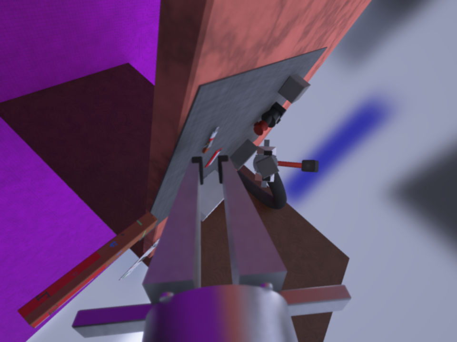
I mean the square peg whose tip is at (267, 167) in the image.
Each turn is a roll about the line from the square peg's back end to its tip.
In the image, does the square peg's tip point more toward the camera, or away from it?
toward

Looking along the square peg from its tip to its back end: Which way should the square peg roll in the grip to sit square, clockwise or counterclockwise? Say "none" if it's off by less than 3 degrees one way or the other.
clockwise

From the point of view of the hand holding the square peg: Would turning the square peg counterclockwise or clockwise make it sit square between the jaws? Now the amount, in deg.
counterclockwise, 30 degrees

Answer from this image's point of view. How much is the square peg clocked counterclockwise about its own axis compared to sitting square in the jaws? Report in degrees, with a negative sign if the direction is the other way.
30
